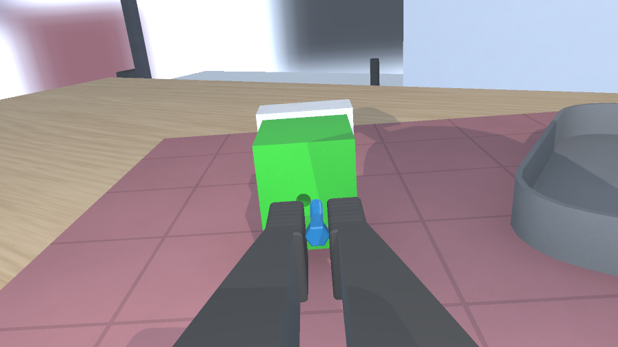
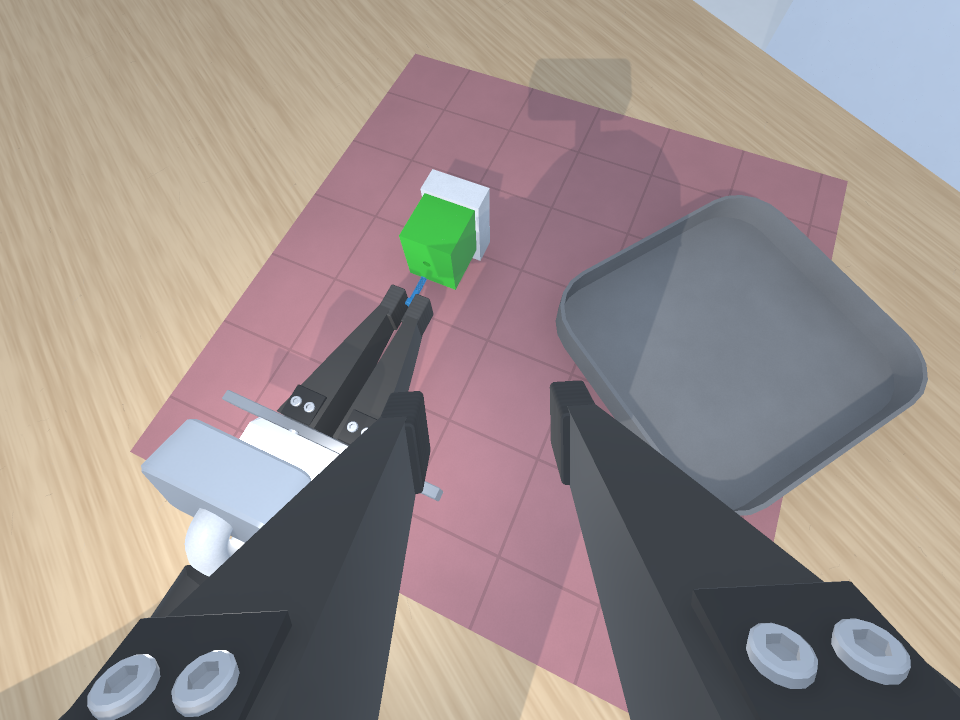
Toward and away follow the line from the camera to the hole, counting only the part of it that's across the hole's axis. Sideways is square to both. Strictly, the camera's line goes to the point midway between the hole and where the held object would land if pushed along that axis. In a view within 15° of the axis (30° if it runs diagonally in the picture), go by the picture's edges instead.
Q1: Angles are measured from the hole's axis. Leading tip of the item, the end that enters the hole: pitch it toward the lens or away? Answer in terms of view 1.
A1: Away
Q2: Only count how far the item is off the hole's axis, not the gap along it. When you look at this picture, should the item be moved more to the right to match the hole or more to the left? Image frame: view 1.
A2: left
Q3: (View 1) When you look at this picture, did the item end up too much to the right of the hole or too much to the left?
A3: right
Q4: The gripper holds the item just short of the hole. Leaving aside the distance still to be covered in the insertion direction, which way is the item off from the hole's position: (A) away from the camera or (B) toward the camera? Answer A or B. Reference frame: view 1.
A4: B
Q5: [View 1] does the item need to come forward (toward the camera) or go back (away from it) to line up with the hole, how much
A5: back, 4 mm
